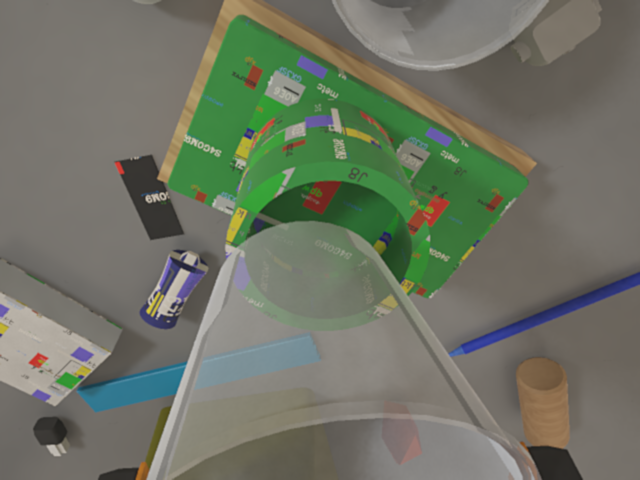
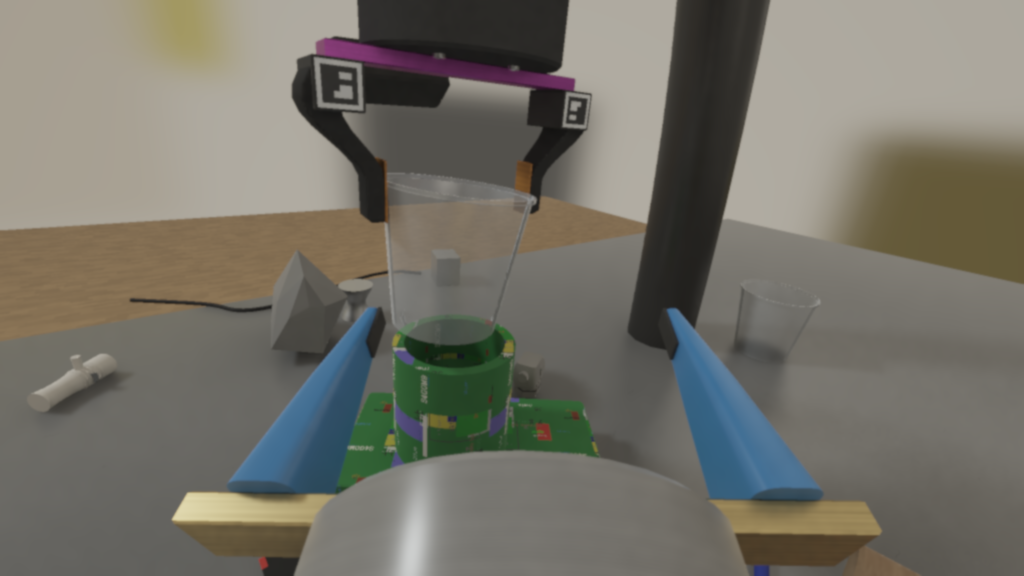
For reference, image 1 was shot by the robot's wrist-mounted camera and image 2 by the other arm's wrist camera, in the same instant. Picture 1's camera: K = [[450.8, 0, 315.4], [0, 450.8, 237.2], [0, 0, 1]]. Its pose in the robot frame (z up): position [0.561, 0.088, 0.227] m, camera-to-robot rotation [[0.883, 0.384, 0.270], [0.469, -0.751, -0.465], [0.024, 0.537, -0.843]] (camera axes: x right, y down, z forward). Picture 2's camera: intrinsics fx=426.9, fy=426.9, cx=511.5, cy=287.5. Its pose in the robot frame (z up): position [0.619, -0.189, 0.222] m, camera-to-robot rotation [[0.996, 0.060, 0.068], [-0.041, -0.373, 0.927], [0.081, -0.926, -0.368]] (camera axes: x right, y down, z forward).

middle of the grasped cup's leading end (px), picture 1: (302, 295)
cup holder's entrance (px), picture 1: (328, 256)
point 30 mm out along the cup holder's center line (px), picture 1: (333, 320)
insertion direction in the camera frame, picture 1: [-0.02, -0.54, 0.84]
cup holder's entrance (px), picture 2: (455, 340)
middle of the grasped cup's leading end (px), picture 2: (444, 321)
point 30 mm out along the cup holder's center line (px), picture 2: (457, 289)
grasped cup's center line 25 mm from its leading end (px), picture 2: (449, 275)
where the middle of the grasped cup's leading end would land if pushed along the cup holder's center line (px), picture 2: (443, 346)
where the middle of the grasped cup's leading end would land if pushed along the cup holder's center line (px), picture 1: (302, 266)
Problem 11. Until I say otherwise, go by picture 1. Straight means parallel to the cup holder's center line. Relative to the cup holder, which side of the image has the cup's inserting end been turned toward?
Left
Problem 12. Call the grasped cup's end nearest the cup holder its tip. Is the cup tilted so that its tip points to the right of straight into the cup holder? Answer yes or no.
no
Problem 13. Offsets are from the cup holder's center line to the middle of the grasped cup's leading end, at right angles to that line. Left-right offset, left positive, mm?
8 mm
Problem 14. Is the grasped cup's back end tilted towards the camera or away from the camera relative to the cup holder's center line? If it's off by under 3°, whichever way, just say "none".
none
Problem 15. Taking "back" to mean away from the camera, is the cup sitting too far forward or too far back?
too far back
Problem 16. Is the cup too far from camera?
Yes
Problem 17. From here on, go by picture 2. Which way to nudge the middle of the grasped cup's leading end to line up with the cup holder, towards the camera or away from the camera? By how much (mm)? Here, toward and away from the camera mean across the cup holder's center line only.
away, 7 mm
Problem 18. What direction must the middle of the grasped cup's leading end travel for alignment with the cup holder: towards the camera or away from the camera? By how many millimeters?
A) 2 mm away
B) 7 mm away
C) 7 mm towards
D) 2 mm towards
B
